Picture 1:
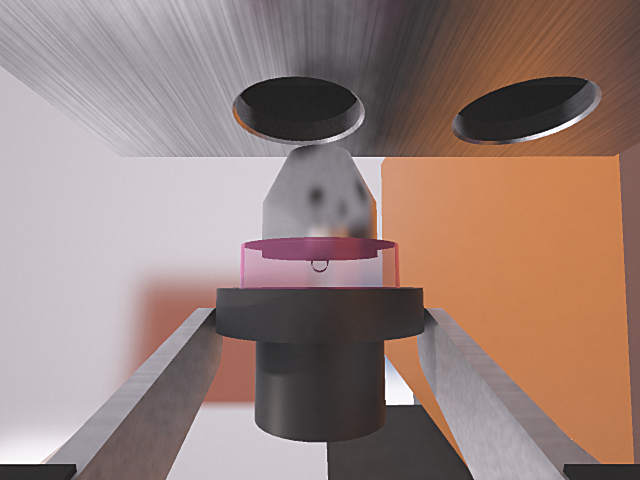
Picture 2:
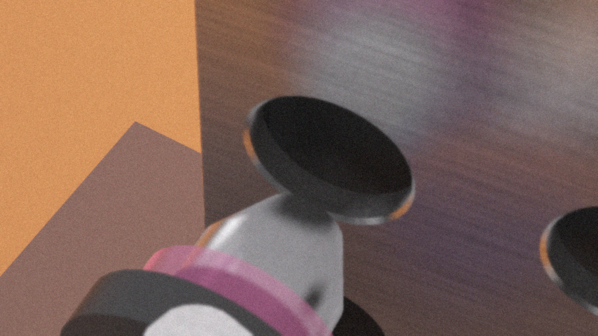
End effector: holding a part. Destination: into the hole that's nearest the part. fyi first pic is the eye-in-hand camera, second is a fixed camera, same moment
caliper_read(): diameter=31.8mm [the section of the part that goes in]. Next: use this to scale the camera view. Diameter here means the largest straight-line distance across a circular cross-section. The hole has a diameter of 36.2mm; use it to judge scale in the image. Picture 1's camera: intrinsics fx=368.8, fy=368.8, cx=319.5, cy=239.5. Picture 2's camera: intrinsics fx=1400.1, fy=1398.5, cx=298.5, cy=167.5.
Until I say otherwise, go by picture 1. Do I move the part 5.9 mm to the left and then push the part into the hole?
No. Tilt the part's rear end 3.9° toward the viewer, pivoting on its leading end. Then make that move, and push it straight in.
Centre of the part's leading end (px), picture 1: (319, 155)
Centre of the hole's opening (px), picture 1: (299, 116)
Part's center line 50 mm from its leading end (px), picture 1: (320, 334)
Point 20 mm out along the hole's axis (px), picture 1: (298, 182)
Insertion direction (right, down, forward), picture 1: [0.00, -0.98, 0.18]
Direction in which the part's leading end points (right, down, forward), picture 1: [0.00, -0.99, 0.12]
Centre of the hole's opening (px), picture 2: (327, 162)
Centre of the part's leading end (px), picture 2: (304, 223)
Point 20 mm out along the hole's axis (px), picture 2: (288, 235)
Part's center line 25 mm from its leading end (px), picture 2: (245, 317)
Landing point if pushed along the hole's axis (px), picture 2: (327, 180)
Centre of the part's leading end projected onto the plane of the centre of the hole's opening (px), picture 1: (319, 116)
